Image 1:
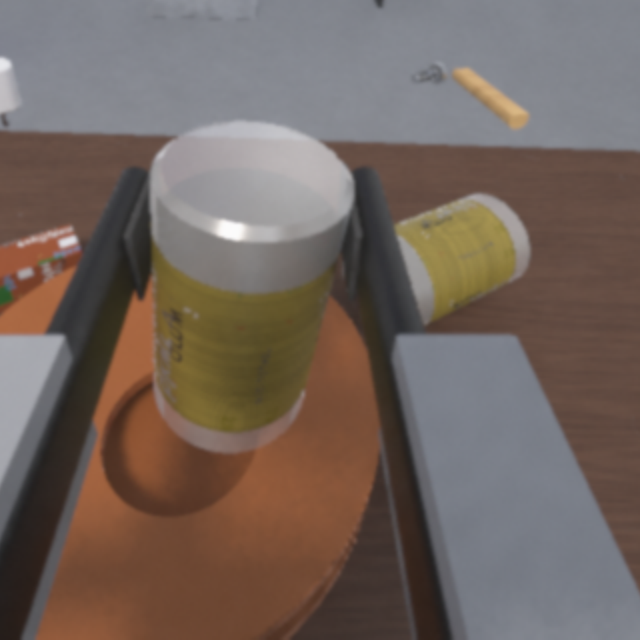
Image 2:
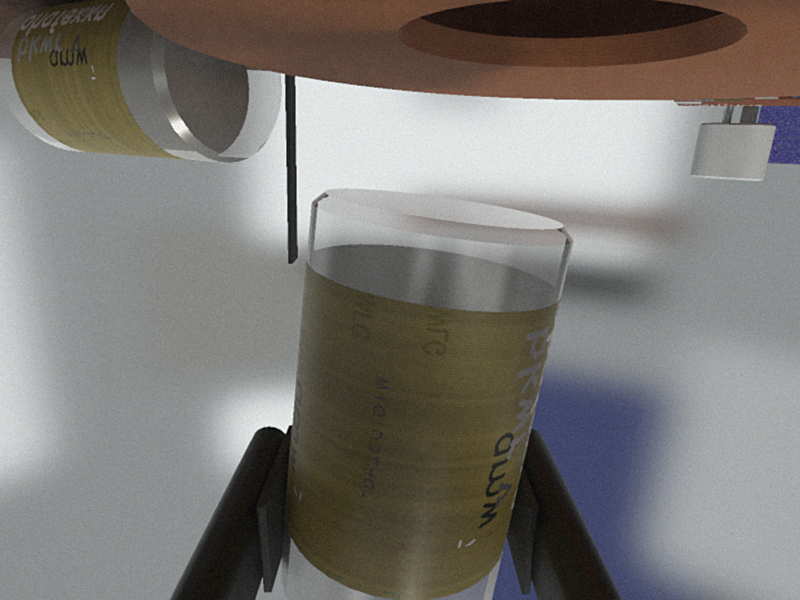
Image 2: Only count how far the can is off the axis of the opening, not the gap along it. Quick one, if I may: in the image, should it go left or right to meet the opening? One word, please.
right
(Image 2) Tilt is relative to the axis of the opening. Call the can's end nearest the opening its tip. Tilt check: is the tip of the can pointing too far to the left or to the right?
right
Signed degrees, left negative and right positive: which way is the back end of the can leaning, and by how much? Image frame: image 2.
-5.0°
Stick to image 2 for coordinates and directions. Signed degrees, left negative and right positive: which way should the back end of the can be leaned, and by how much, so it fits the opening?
+5.0°
